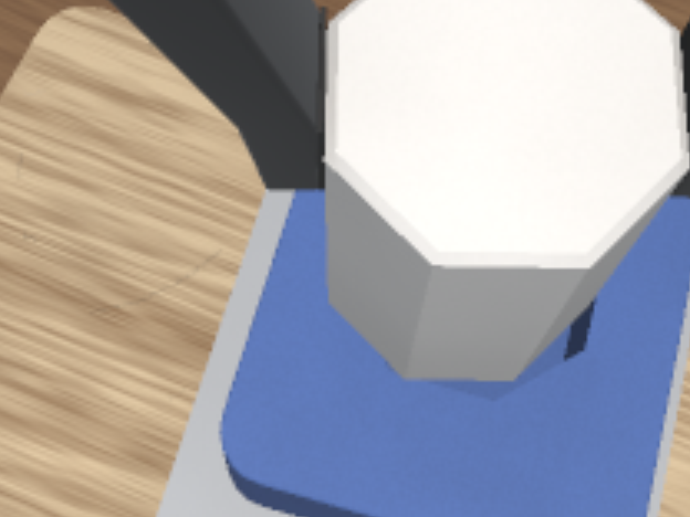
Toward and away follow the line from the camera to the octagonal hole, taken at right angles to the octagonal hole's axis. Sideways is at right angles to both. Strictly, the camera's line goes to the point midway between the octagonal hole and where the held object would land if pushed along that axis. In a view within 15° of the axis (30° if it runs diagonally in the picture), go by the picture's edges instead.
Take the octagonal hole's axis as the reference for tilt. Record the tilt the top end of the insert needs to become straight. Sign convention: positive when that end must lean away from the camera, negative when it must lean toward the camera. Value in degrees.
2°

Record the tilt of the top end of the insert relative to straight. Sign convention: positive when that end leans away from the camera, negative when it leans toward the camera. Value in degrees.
-2°

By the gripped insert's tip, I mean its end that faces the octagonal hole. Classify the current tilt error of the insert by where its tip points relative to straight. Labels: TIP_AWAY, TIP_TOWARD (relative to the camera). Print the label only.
TIP_AWAY

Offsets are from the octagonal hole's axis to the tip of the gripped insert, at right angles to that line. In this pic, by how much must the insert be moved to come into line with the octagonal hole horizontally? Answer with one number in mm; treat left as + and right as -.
-2.9 mm

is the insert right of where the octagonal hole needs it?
no

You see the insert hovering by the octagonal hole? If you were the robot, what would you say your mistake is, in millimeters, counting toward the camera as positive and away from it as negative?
+3.4 mm

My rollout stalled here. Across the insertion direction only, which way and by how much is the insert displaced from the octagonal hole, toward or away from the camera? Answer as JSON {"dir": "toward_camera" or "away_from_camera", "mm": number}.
{"dir": "toward_camera", "mm": 3.4}
